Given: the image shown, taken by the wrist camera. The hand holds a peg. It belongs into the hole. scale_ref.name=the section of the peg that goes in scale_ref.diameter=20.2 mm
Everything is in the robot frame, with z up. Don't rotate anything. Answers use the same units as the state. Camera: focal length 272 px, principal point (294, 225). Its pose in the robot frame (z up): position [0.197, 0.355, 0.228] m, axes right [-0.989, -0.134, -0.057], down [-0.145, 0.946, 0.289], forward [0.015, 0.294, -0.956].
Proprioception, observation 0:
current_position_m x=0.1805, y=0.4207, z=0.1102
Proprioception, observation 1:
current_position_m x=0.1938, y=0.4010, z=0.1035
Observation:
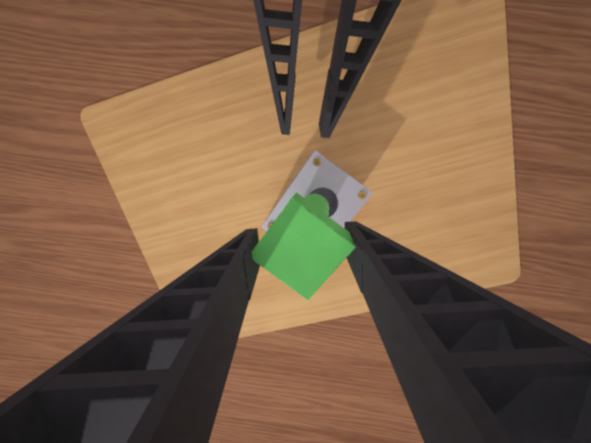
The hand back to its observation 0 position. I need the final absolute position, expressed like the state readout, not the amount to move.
x=0.1805, y=0.4207, z=0.1102
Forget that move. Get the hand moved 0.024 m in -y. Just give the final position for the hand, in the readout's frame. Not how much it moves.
x=0.1938, y=0.3770, z=0.1035
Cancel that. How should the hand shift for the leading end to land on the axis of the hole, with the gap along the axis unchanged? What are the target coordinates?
x=0.1889, y=0.3979, z=0.1035
